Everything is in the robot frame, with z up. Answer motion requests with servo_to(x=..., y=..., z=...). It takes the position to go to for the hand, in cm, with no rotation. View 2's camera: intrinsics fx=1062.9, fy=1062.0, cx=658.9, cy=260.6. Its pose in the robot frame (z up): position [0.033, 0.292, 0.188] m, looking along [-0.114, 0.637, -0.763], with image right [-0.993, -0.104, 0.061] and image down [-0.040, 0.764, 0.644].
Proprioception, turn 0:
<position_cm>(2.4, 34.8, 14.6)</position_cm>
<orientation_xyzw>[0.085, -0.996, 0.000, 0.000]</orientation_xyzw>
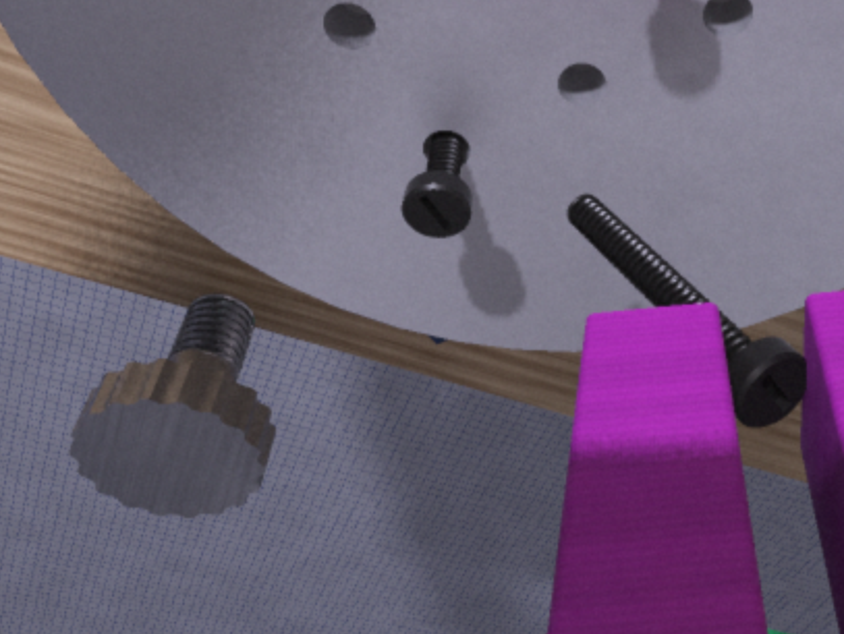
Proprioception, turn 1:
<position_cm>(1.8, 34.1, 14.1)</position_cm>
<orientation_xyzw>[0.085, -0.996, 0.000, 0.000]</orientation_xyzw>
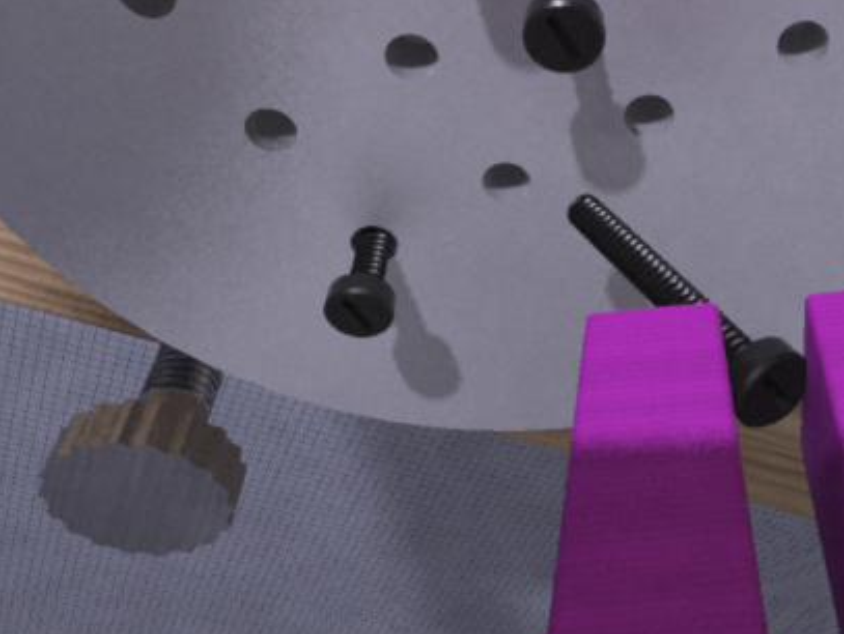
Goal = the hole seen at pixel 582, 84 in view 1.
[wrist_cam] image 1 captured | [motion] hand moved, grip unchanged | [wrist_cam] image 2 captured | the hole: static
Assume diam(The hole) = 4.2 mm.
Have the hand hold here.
servo_to(x=1.8, y=34.1, z=14.1)
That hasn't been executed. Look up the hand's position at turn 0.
(2.4, 34.8, 14.6)
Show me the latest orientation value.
[0.085, -0.996, 0.000, 0.000]
